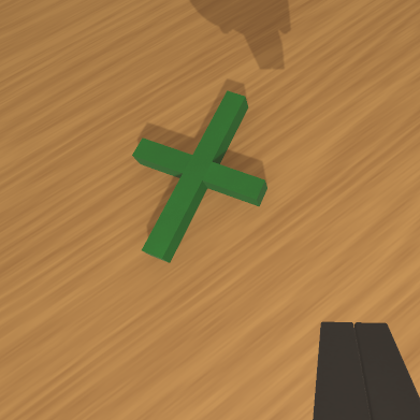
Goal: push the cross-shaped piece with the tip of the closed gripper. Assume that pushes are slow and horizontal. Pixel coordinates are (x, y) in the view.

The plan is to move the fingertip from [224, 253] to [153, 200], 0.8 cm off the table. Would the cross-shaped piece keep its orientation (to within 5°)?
No.
